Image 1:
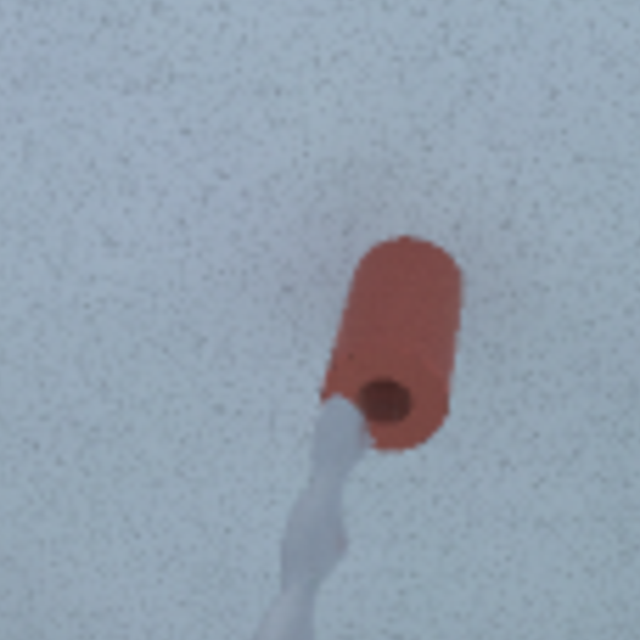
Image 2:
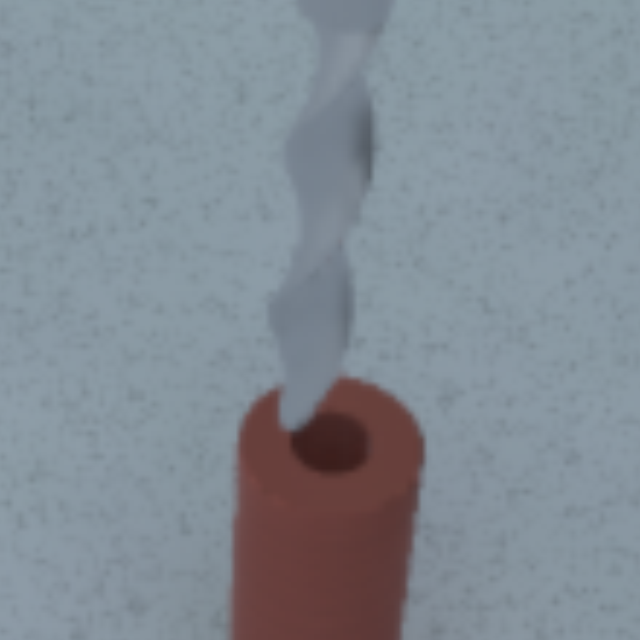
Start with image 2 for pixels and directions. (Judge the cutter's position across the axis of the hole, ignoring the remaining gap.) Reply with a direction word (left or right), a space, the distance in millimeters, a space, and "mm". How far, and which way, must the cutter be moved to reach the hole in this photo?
right 4 mm

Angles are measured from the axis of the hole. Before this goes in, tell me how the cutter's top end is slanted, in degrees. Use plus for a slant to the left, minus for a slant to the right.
-1.9°

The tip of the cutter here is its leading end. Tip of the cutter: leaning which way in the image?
Left

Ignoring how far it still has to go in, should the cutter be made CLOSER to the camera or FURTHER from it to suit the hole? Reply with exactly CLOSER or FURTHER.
FURTHER

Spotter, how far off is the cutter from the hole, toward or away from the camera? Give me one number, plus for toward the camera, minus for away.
+9 mm
